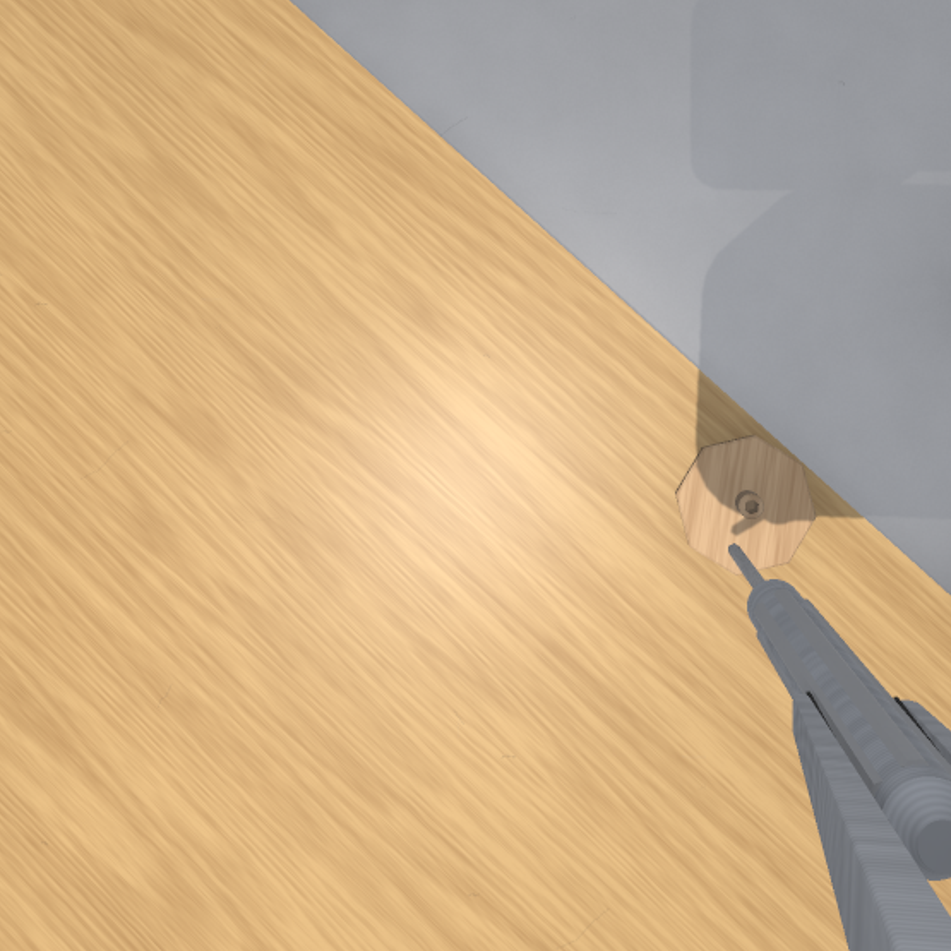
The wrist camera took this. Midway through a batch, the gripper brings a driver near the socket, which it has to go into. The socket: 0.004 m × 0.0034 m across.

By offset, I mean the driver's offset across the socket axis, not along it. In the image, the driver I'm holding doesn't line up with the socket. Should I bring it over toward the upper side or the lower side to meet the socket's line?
upper
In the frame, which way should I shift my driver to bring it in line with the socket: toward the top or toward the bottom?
top
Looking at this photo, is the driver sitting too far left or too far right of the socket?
It's sitting too far left.
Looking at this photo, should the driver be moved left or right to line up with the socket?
It should be moved right.
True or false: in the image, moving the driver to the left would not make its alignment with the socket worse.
False
